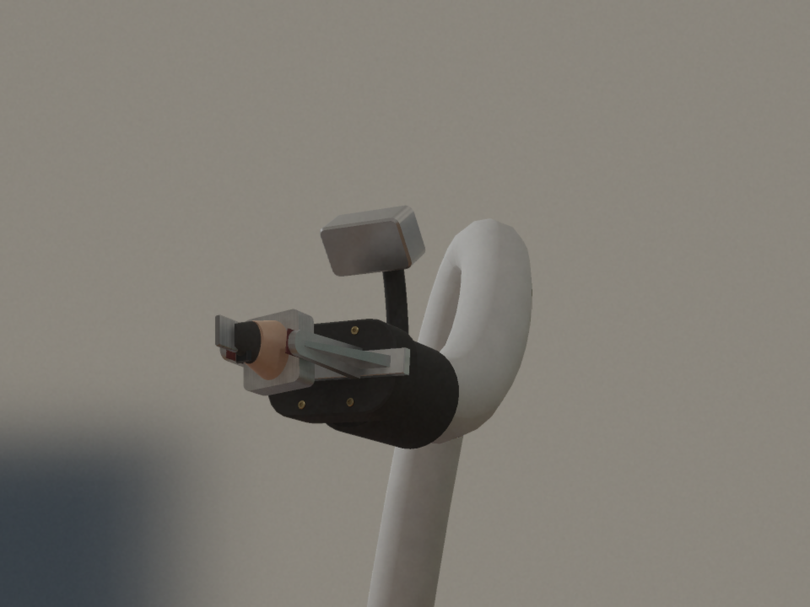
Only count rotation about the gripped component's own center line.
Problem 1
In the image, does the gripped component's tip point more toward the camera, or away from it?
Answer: Toward
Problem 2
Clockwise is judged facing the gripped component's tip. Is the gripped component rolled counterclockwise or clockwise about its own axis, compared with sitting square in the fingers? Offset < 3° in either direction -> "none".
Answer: Counterclockwise
